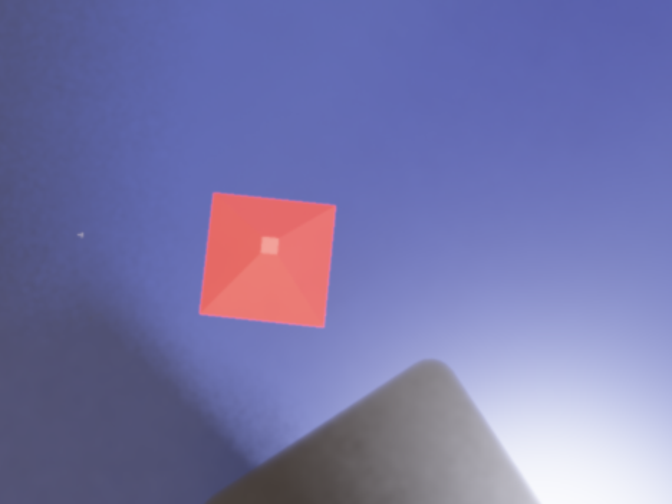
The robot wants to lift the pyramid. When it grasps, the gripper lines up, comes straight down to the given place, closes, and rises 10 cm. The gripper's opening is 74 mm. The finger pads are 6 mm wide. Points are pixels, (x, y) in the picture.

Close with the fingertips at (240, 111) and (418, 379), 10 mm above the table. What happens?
A finger catches its edge, and pushes it aside.
